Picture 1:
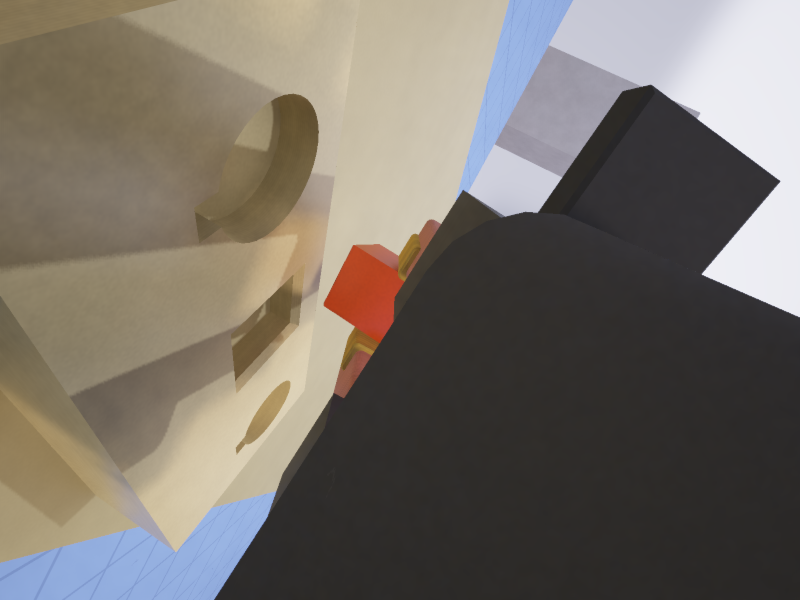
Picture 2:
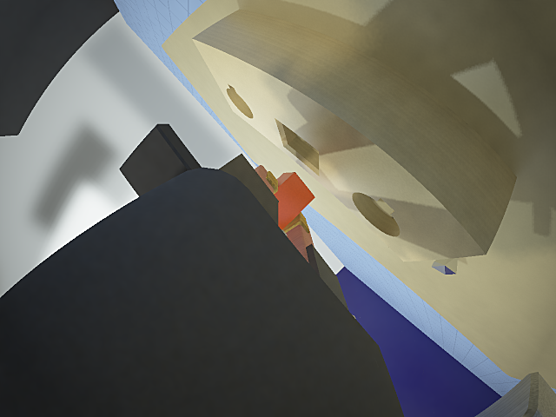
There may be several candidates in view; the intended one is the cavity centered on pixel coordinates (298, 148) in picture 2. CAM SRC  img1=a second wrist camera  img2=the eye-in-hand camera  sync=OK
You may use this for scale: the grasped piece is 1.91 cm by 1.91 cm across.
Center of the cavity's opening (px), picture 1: [270, 329]
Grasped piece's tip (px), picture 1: [351, 272]
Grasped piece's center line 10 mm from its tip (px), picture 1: [379, 290]
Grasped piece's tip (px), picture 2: [299, 184]
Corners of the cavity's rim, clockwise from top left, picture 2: [278, 122], [315, 151], [316, 172], [285, 146]
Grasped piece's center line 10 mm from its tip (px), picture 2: [287, 195]
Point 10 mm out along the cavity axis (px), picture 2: [284, 161]
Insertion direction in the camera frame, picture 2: [0.71, -0.70, 0.07]
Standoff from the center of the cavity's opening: 0.80 cm
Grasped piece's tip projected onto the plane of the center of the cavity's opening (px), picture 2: [308, 175]
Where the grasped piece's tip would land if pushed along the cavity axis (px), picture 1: [328, 259]

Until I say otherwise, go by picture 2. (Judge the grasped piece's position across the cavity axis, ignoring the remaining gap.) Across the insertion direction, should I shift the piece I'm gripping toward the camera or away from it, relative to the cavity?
I should shift it toward the camera.

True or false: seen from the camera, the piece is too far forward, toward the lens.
False

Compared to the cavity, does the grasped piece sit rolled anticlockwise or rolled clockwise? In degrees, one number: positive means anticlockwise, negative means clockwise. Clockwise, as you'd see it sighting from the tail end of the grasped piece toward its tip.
-34

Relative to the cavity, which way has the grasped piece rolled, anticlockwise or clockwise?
Clockwise

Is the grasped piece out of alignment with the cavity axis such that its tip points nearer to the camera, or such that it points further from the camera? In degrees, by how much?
4° further

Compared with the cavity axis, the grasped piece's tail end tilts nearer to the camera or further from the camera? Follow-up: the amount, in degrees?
4° nearer

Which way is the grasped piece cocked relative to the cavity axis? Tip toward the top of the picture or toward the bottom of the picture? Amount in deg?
1° down

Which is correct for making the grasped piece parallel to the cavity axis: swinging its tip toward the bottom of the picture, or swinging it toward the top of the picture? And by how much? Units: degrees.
1° up

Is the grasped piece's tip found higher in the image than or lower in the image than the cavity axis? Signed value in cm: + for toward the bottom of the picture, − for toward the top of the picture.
+1.43

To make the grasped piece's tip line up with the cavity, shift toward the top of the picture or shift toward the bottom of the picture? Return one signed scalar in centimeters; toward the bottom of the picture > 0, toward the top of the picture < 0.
-1.43

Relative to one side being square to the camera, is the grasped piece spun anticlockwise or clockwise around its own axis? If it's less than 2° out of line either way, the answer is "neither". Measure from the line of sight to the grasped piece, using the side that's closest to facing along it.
Clockwise

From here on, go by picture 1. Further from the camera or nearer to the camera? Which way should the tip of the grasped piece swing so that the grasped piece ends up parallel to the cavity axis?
Nearer

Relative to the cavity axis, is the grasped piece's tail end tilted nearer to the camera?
Yes

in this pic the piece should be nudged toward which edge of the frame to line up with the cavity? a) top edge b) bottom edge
b

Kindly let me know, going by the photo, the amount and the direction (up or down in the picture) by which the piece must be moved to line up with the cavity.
Down, 24.6 mm
